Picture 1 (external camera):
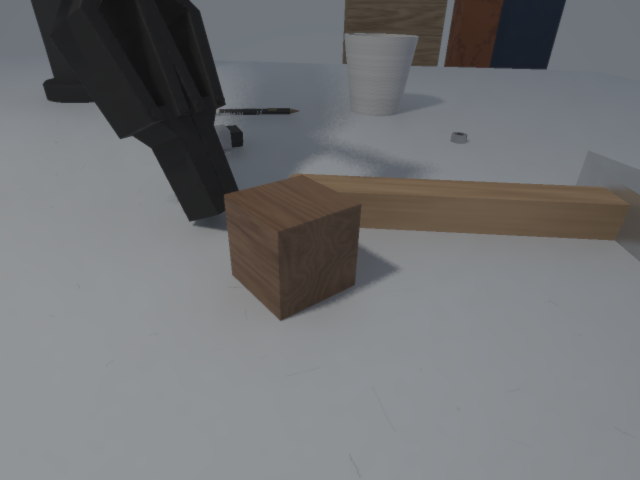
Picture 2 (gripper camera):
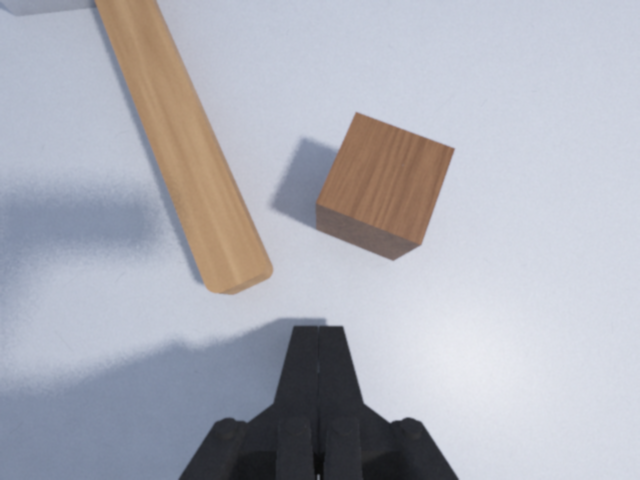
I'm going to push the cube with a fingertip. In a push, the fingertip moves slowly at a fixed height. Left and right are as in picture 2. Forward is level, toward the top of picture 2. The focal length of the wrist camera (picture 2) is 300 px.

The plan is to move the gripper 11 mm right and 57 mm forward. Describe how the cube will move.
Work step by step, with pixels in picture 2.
The push goes from [318, 352] to [342, 213].
In picture 2, it goes mostly up.
The center of mass is at [376, 194]. Projected to the push's height, it's at [371, 203].
The push's line passes left of the center of mass.
Pushing up, left of the center of mass, turns it clockwise.
Answer: It slides, and turns clockwise by about 20° (seen from above).

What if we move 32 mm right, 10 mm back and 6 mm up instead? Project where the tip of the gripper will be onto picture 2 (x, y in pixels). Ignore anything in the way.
[405, 384]
